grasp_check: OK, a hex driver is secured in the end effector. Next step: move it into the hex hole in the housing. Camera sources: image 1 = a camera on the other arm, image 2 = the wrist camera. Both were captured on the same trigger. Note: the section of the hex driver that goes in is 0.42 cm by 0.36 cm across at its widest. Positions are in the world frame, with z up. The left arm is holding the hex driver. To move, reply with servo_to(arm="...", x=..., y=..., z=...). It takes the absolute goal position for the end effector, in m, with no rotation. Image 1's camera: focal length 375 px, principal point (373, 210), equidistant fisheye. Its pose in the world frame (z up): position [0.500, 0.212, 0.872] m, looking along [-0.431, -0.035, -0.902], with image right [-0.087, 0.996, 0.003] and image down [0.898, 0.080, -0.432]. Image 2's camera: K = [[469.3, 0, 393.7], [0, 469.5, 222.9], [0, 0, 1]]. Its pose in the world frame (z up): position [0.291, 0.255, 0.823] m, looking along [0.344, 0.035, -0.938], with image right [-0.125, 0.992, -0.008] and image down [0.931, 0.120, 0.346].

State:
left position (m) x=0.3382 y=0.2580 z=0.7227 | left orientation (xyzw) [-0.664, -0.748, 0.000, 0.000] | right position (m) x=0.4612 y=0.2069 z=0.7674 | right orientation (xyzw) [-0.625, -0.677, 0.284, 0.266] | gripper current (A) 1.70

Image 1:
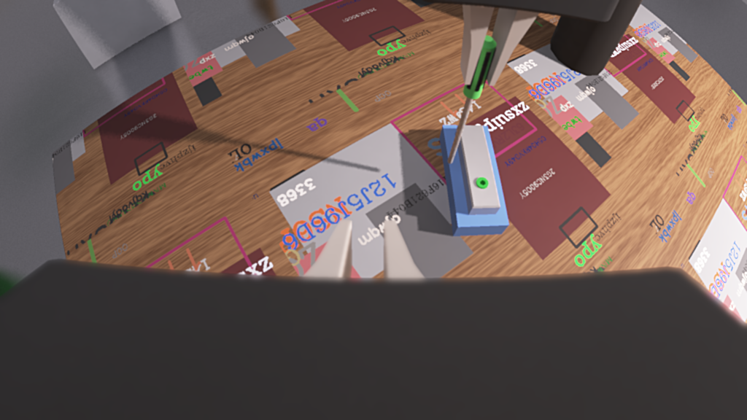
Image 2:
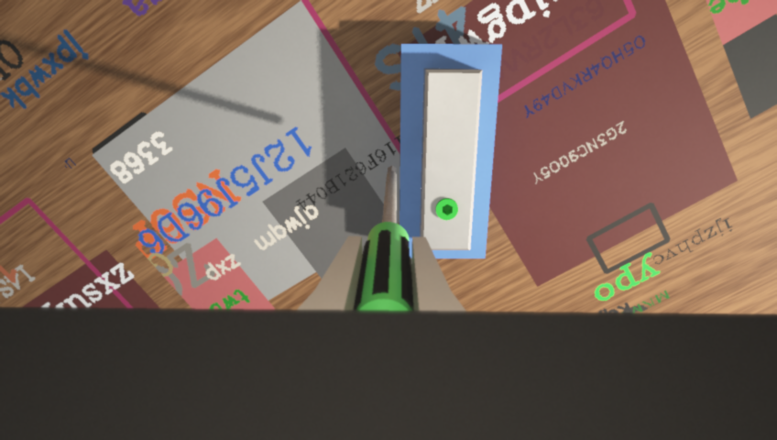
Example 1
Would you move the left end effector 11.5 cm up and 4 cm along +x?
servo_to(arm="left", x=0.3782, y=0.2580, z=0.8377)
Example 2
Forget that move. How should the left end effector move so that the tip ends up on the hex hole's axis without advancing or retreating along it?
servo_to(arm="left", x=0.3532, y=0.2841, z=0.7227)
